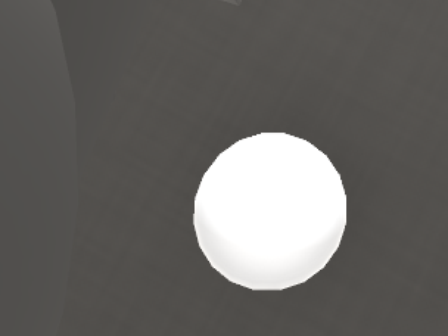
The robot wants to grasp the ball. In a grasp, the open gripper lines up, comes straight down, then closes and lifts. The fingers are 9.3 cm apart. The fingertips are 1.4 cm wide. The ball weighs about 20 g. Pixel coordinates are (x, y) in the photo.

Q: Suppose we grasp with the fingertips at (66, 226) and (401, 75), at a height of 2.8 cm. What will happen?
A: It slips out as the fingers close.
